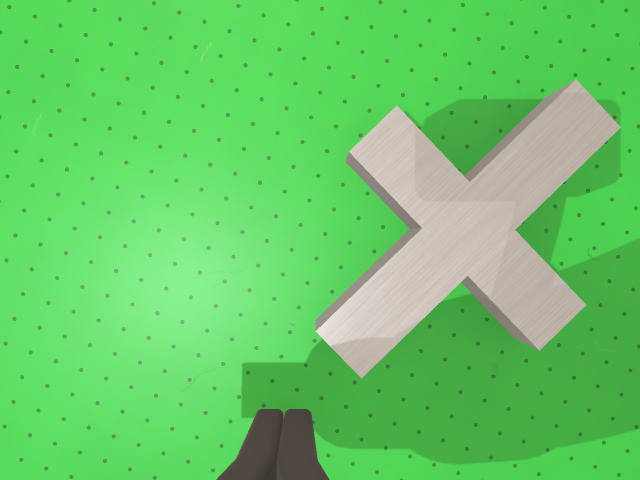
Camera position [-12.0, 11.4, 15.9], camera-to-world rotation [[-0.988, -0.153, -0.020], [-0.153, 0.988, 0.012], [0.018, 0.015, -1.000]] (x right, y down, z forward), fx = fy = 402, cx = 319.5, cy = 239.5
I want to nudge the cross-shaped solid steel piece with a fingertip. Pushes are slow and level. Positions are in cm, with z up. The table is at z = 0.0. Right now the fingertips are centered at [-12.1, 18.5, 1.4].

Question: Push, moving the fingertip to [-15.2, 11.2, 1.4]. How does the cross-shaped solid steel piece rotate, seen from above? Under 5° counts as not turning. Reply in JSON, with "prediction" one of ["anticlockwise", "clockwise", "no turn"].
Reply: {"prediction": "clockwise"}

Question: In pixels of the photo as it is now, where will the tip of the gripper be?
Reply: [401, 241]

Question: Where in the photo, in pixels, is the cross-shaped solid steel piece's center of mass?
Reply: [459, 229]

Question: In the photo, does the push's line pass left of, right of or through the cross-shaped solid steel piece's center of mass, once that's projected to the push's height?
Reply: Left of it
